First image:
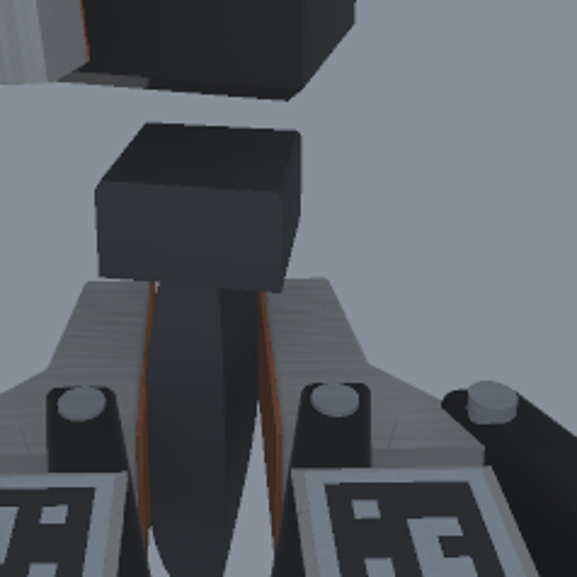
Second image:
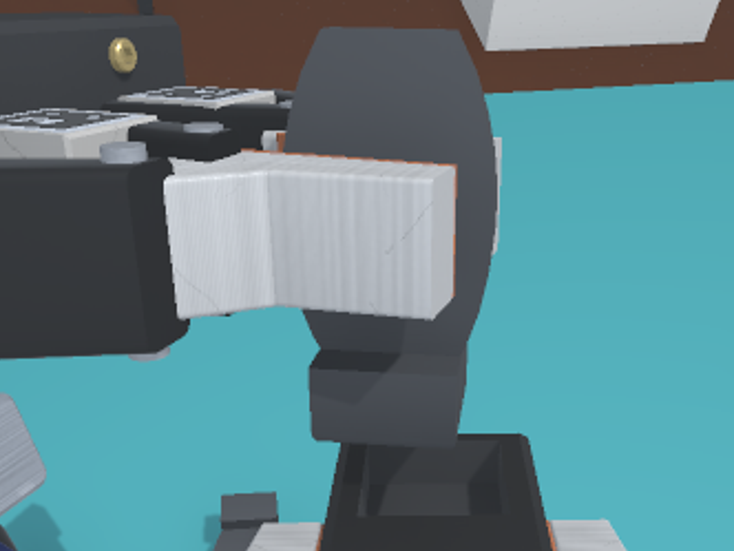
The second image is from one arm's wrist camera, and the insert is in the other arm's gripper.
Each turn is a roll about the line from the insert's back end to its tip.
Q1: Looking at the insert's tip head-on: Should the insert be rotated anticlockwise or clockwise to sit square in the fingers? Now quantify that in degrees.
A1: Anticlockwise, 12°
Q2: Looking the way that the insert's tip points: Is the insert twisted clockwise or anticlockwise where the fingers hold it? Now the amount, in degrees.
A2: Anticlockwise, 12°
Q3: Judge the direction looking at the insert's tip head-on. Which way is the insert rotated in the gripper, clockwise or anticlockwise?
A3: Clockwise
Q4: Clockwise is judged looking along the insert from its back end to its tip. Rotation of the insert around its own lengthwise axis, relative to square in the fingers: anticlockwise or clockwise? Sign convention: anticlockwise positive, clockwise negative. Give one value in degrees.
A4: 12
